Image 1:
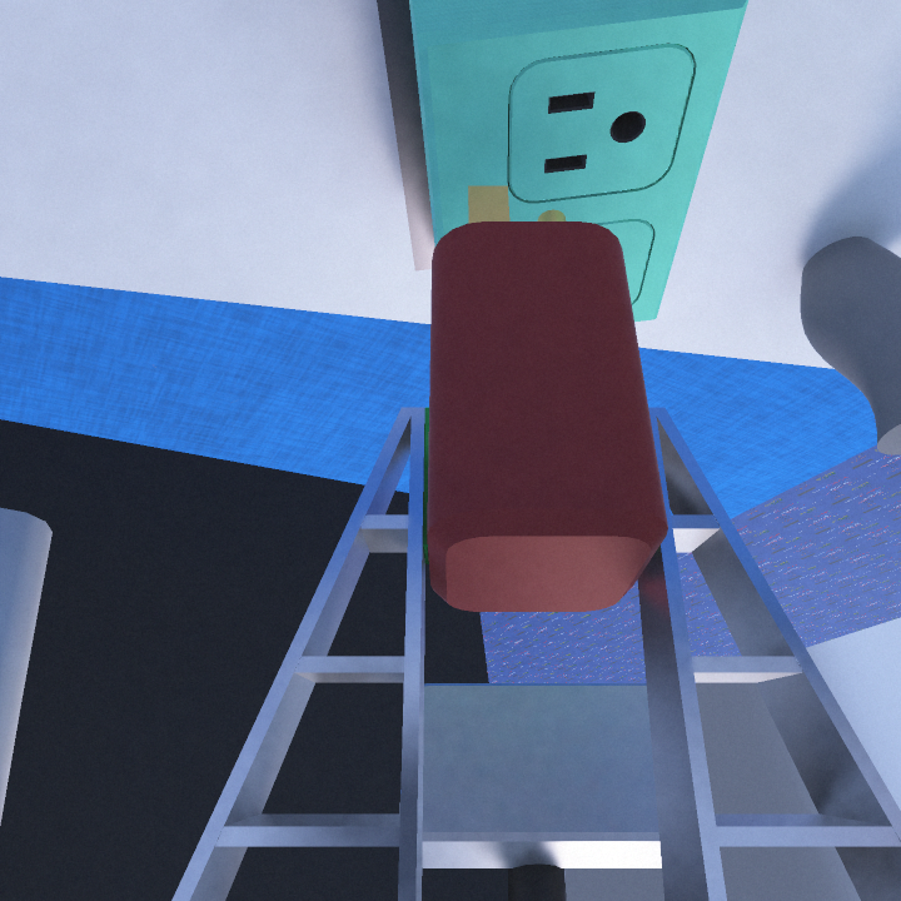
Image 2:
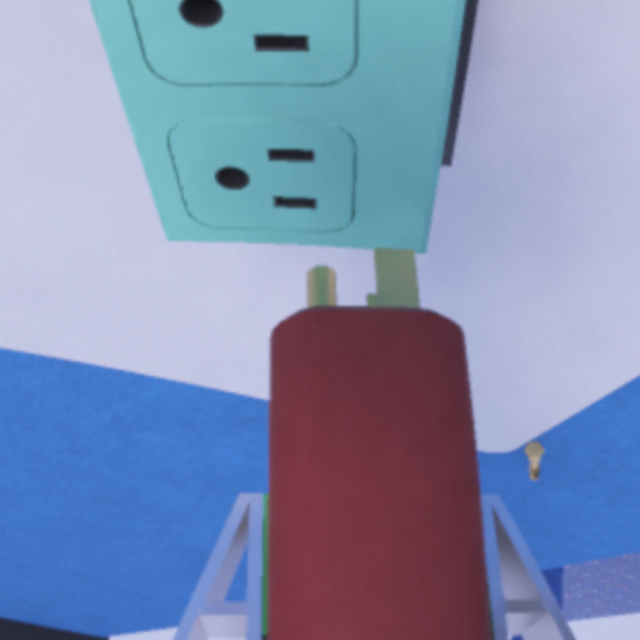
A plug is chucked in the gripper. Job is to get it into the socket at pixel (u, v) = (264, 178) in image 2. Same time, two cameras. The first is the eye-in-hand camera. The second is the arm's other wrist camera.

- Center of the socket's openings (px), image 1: (595, 131)
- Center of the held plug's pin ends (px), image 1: (516, 218)
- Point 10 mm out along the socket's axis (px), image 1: (607, 167)
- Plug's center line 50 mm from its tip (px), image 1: (533, 482)
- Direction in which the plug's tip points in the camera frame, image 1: [0.00, -0.87, 0.50]
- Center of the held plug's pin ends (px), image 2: (357, 272)
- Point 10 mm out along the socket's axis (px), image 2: (257, 219)
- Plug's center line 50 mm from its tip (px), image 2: (370, 575)
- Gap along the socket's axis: 20 mm
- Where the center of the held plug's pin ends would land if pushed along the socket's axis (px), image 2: (364, 184)
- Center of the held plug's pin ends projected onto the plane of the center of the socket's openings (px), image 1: (499, 141)
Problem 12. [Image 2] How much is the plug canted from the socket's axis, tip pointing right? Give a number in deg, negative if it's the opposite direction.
-6.1
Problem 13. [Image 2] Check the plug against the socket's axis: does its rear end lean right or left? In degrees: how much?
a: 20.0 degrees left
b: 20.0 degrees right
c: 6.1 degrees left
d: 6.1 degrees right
d
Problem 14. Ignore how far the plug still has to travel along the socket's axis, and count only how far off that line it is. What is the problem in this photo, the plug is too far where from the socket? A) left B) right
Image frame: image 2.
B
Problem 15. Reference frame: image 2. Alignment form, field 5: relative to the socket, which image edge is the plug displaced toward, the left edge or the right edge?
Right edge
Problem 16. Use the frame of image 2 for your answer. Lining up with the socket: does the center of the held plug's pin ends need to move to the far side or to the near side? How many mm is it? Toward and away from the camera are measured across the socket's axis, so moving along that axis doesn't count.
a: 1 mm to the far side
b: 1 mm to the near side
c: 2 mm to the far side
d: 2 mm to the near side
c
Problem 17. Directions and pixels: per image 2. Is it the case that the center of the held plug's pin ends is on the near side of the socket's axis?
Yes
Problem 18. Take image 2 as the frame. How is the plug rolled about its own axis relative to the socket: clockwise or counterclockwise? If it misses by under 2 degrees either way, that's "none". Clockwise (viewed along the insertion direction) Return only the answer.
Clockwise
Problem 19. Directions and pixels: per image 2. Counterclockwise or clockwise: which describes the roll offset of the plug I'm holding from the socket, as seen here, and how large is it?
Clockwise, 3.4°.
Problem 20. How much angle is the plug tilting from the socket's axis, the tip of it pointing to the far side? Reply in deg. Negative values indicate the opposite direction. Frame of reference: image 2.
0.6
